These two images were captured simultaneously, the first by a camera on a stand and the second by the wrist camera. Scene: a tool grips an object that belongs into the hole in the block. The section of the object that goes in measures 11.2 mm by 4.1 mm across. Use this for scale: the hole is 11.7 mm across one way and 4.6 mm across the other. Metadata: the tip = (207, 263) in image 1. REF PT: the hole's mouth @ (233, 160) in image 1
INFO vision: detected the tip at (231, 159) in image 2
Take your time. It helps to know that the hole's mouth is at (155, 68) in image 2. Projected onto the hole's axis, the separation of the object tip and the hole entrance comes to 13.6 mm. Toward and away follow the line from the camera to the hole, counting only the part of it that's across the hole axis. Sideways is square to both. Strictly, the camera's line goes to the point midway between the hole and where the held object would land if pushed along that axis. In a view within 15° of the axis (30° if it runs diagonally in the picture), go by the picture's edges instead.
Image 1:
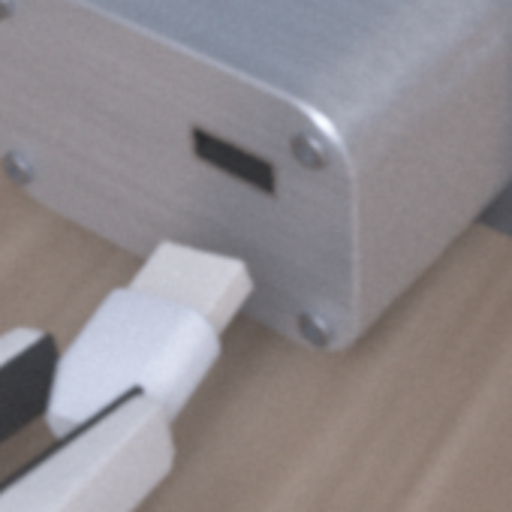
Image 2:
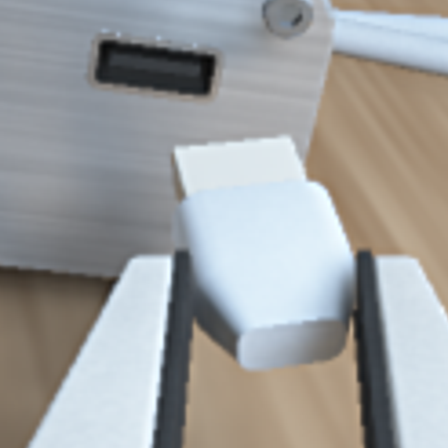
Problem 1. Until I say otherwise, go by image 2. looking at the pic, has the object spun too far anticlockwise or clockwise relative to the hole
anticlockwise
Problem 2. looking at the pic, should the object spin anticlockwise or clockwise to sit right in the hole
clockwise
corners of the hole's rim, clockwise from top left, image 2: (100, 38), (218, 55), (209, 97), (93, 81)
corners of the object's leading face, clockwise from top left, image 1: (162, 239), (243, 260), (254, 287), (173, 265)
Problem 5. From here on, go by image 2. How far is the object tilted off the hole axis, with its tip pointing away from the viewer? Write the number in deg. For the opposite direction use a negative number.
-9
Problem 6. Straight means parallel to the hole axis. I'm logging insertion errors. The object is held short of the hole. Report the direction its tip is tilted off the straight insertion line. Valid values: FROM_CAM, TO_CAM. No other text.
TO_CAM
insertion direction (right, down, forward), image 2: [-0.13, -0.54, 0.83]
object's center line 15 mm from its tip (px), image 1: (137, 360)
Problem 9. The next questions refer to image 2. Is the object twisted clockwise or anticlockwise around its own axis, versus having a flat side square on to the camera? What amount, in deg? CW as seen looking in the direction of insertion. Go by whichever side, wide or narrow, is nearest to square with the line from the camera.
15 degrees clockwise
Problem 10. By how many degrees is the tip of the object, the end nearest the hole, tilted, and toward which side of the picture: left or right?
3° to the left
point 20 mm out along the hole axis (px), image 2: (170, 160)
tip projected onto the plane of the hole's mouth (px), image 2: (216, 97)
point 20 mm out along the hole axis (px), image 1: (125, 256)
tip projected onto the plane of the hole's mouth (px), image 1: (279, 197)
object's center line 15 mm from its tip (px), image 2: (264, 259)
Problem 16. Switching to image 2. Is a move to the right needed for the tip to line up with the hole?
no
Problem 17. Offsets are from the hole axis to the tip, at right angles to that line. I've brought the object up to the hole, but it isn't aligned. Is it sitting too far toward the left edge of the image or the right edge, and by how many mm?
The right edge, 5.4 mm
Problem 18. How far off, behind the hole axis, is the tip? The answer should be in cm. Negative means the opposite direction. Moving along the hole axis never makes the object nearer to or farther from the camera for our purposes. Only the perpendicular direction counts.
0.44
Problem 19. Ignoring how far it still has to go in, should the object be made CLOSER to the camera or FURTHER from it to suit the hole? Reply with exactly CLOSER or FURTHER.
CLOSER
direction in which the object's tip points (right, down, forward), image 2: [-0.21, -0.65, 0.73]
